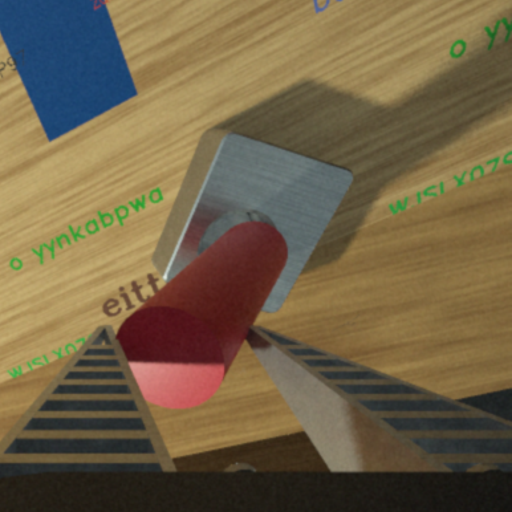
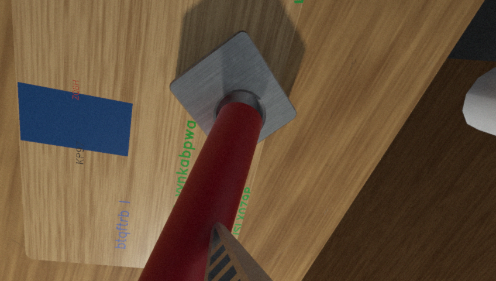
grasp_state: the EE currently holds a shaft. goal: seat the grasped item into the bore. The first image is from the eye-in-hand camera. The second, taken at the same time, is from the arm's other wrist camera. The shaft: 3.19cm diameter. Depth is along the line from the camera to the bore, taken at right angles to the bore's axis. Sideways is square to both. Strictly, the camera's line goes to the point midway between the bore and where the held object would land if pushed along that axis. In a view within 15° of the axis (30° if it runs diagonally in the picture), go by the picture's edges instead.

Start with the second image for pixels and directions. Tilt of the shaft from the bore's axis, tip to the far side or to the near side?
Near side

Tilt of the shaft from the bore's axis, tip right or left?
Right

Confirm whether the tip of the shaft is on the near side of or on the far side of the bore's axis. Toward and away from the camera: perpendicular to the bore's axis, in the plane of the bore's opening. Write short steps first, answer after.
The second image: tip at [240, 120], bore at [239, 116]
The first image: tip at [250, 254], bore at [237, 249]
Let g be the gap along the axis, d the offset away from the second image's camera, and s the offset to the right in the second image
s ≈ -0.8 mm
In the second image it looks 2.8 mm out along the axis: 0.29 g + 0.96 d + 0.01 s = 2.8
In the first image it looks 6.3 mm out along the axis: 0.46 g + 0.07 d + 0.88 s = 6.3
Solving: g = 15.5 mm, d = -1.8 mm
Final answer: Near side
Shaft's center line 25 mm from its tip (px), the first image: [239, 268]
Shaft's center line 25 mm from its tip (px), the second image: [230, 145]
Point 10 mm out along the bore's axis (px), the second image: [241, 119]
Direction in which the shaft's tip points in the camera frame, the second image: [0.25, -0.70, 0.67]
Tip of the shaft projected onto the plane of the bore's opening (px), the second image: [238, 114]
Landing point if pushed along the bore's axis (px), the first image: [238, 245]

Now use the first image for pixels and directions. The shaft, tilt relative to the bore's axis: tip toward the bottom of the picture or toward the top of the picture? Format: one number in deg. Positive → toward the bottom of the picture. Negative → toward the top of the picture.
0

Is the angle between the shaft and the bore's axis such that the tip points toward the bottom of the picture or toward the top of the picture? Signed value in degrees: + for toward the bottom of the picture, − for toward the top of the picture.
0
